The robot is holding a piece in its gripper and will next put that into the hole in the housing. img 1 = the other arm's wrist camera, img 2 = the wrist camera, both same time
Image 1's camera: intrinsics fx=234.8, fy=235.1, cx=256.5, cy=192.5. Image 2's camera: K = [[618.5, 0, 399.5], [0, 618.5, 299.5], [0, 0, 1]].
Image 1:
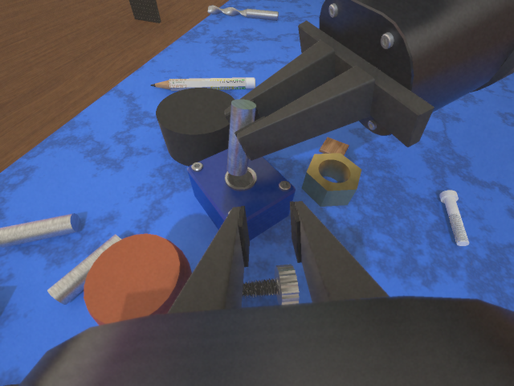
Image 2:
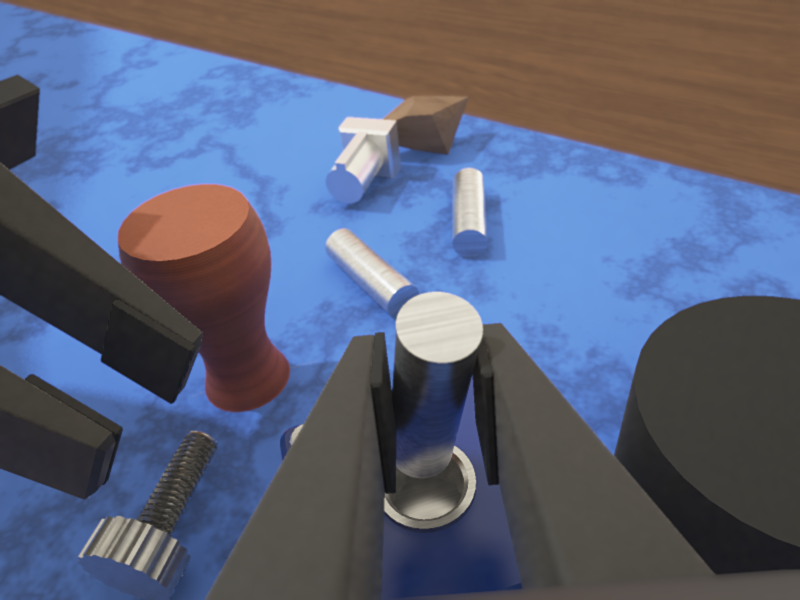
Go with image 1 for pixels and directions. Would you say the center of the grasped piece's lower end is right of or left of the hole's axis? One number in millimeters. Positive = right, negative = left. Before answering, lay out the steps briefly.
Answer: Leading end at [237, 169], hole at [240, 177]
Gap along the axis ≈ 7.0 mm
Pushed straight in, it lands at [237, 178]
Its miss has a component of 3.5 px left
Scale that way ≈ 1.8 px/mm
Offset = 3.5 / 1.8 = 1.9 mm
Answer: -1.9
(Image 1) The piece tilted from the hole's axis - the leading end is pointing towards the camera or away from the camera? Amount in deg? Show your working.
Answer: If it were straight, the piece would be seen about 43° from end-on
It's seen about 53° from end-on
Its upper end leans 53 - 43 = 10° away from the camera, so its leading end points towards the camera
Answer: Towards, 10°
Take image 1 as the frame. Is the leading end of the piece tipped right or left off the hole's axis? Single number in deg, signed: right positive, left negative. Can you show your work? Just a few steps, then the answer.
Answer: Leading end at [237, 169]
30 mm back along its center line: [242, 115]
If it were straight, that would be at [235, 121]
The difference has a component of 7.7 px right
At about 2.28 px/mm, that's 7.7 / 2.28 = 3.4 mm
Its upper end leans asin(3.4 / 30) = 7° that way, so its leading end points left
Answer: -7
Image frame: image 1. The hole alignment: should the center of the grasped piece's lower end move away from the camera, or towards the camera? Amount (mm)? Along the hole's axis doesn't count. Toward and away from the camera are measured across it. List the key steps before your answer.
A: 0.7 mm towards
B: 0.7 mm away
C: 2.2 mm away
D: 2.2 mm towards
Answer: Image 1: leading end at [237, 169], hole at [240, 177]
Image 2: leading end at [420, 447], hole at [425, 480]
Let g be the gap along the axis, d the offset away from image 1's camera, and s the offset to the right in image 1
s ≈ -1.9 mm
In image 1 it looks 4.0 mm out along the axis: 0.66 g + 0.75 d + 0.01 s = 4.0
In image 2 it looks 0.0 mm across the axis (right is positive): 0.93 d - 0.36 s = 0.0
Solving: g = 6.9 mm, d = -0.7 mm
Answer: B
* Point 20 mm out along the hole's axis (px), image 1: [240, 150]
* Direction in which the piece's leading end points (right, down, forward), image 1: [-0.14, 0.74, 0.66]
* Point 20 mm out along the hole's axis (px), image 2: [416, 410]
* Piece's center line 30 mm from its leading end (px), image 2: [435, 349]
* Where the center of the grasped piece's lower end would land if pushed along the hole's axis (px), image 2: [423, 470]
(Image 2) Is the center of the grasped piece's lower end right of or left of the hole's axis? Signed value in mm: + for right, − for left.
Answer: 0.0
